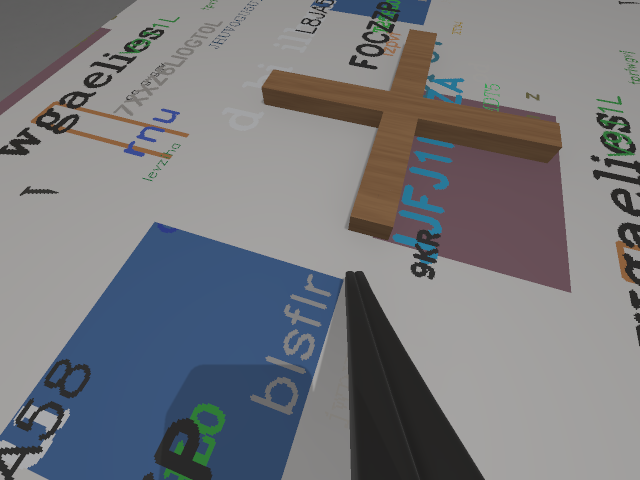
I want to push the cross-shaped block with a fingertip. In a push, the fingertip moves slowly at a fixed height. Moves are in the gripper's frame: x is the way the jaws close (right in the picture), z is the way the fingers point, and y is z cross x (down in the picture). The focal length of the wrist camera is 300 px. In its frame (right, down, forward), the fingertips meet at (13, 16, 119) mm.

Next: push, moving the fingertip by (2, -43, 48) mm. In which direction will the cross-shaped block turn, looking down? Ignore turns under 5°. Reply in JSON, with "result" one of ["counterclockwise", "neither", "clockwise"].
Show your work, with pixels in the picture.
The push goes from (353, 280) to (350, 159).
In the picture, it goes mostly up.
The center of mass is at (401, 113).
The push's line passes left of the center of mass.
Pushing up, left of the center of mass, turns it clockwise.
Answer: {"result": "clockwise"}

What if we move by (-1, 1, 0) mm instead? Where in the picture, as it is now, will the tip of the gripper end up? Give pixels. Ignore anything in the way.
(350, 281)
